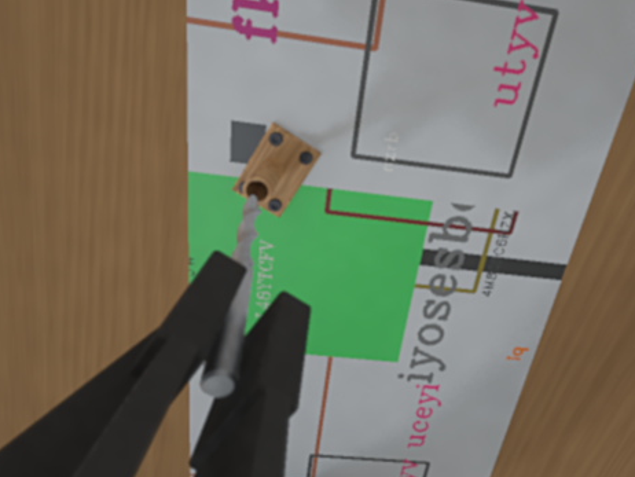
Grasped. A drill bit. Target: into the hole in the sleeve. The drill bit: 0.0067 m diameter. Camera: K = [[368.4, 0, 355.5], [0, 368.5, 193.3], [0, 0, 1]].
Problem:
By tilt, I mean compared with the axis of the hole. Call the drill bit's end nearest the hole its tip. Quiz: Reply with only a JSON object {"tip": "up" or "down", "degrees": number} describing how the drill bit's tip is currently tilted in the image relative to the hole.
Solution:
{"tip": "up", "degrees": 4.5}

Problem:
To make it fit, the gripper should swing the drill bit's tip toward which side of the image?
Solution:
Right

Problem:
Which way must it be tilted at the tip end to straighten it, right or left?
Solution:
right

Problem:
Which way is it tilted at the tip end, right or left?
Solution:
left

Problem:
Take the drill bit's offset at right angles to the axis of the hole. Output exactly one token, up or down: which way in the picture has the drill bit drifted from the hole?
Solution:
down

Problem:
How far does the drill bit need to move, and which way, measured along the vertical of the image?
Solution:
1.6 mm toward the top
